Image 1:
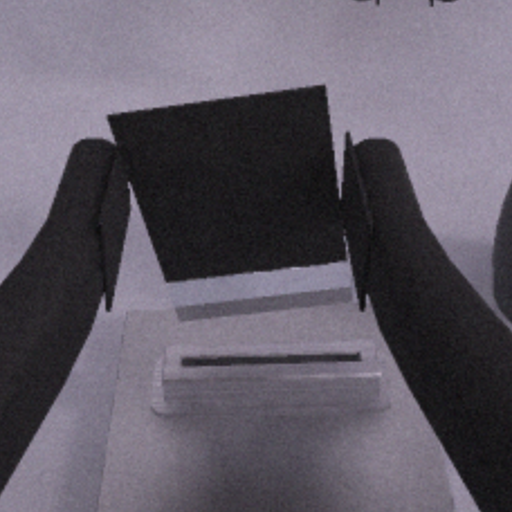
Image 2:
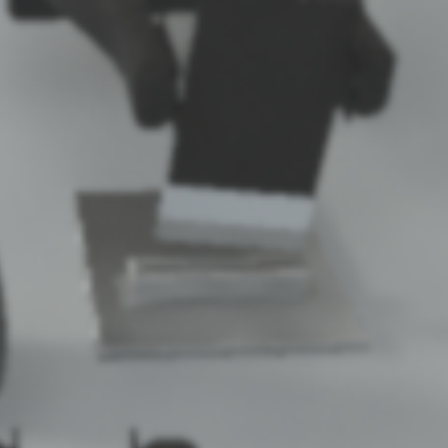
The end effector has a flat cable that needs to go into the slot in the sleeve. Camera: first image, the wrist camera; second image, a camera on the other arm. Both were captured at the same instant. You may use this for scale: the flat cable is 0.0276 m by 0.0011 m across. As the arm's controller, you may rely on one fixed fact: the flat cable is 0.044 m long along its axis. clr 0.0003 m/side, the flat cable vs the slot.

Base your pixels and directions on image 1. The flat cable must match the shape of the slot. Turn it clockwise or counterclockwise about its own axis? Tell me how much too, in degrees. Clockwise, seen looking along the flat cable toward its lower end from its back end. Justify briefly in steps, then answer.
Across its lower end, its midline runs from (180, 319) to (351, 299)
Matched to the slot, that would run from (180, 319) to (351, 299)
So it's rolled about 0°
=> 0°
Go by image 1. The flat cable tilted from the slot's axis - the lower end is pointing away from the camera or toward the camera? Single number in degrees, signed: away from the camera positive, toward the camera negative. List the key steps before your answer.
If it were straight, the flat cable would be seen about 45° from end-on
It's seen about 36° from end-on
Its back end leans 45 - 36 = 9° toward the camera, so its lower end points away from the camera
=> 9
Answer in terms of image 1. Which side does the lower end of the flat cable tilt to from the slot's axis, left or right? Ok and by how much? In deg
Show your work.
Lower end at (265, 309)
30 mm back along its center line: (233, 178)
If it were straight, that would be at (259, 152)
The difference has a component of 26.1 px left
At about 7.28 px/mm, that's 26.1 / 7.28 = 3.6 mm
Its back end leans asin(3.6 / 30) = 7° that way, so its lower end points right
=> right, 7°
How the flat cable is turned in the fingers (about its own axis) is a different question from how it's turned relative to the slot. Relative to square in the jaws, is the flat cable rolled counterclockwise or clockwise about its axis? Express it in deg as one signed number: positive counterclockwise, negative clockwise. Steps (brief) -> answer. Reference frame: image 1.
Across its lower end, its midline runs from (180, 319) to (351, 299)
Square in the fingers, that would run from (180, 317) to (351, 300)
So it's rolled about 1° counterclockwise
=> 1
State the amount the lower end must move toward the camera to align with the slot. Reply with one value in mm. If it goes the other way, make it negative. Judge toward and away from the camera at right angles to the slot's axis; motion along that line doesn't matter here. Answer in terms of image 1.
3.9
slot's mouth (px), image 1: (270, 358)
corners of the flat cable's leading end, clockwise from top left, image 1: (180, 316), (351, 296), (352, 302), (180, 321)
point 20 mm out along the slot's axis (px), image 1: (266, 263)
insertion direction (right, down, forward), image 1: [0.04, 0.87, 0.50]
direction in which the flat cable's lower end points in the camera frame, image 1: [0.16, 0.76, 0.63]
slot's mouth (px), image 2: (219, 263)
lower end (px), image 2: (229, 243)
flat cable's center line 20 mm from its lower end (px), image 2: (252, 137)
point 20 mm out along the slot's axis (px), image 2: (231, 169)
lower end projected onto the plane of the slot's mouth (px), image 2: (225, 274)
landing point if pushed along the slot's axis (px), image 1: (266, 339)
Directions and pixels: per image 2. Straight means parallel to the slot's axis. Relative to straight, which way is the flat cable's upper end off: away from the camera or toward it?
Its upper end is off away from the camera.
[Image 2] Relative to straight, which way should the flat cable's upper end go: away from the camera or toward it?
Its upper end should go toward the camera.
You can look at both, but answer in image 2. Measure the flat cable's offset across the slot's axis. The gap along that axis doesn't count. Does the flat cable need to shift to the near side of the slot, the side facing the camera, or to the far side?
far
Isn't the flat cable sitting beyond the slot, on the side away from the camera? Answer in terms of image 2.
No
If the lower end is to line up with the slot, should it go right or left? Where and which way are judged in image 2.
left
